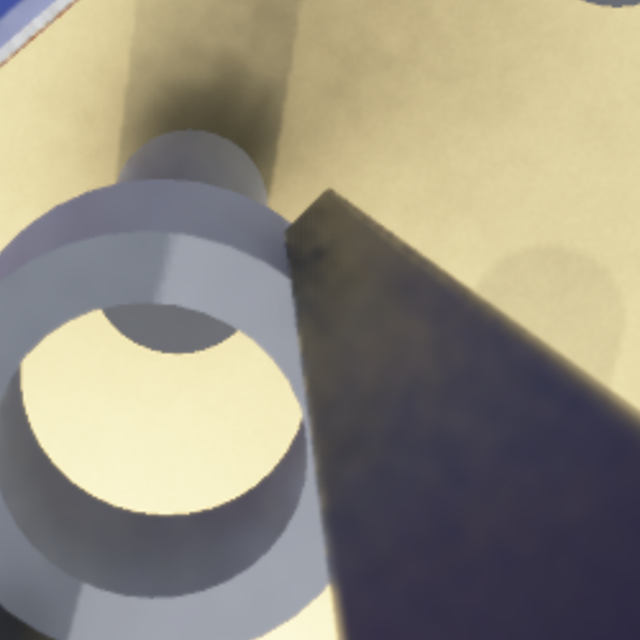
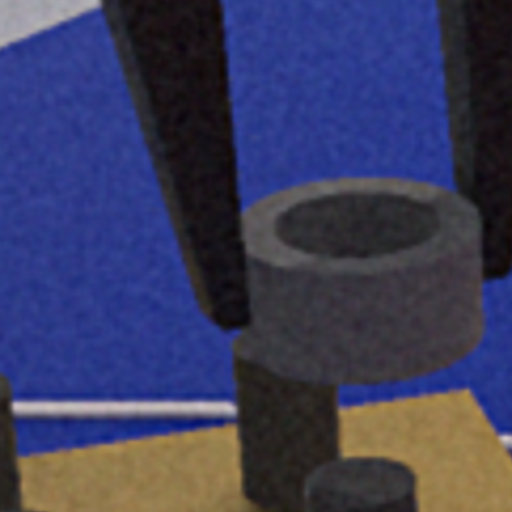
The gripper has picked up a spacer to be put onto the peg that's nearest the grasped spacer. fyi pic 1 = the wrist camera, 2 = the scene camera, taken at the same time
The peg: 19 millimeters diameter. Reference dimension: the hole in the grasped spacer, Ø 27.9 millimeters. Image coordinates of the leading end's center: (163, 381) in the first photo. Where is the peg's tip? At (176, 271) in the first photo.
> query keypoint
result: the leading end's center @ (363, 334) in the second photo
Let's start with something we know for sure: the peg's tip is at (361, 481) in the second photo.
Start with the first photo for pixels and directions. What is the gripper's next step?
Move the spacer 3.9 mm closer to the camera. Then guide it straight on.
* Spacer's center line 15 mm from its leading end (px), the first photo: (153, 434)
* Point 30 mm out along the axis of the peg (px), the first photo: (159, 356)
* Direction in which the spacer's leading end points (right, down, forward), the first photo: [0.07, -0.32, 0.94]
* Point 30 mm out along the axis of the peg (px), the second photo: (352, 320)
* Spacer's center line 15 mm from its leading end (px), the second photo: (358, 252)
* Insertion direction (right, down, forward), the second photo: [0.00, 0.90, 0.43]
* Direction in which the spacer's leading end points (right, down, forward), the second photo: [0.00, 0.90, 0.43]
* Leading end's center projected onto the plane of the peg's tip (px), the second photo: (370, 471)
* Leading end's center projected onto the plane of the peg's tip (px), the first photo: (177, 306)
